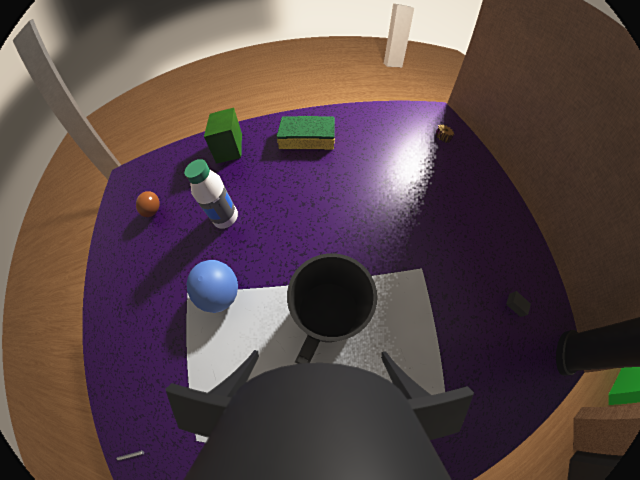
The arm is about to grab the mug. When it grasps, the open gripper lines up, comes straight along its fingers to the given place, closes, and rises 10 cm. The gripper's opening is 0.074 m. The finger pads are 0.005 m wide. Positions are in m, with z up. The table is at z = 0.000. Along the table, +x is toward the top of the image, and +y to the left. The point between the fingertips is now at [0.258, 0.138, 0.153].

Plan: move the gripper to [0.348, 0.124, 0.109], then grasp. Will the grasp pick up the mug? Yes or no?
No

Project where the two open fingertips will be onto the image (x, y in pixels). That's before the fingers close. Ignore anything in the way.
[294, 247] and [377, 248]

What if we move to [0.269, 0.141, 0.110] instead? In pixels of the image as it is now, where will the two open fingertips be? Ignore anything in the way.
[269, 337] and [363, 338]

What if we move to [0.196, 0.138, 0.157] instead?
[257, 447] and [382, 448]

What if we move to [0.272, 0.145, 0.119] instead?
[261, 333] and [360, 335]

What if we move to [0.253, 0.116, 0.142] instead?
[296, 361] and [408, 357]

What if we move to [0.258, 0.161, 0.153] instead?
[224, 349] and [344, 357]

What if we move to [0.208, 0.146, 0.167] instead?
[238, 433] and [373, 439]

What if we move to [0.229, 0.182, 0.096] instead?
[226, 377] and [311, 386]

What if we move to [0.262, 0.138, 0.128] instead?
[267, 346] and [372, 347]
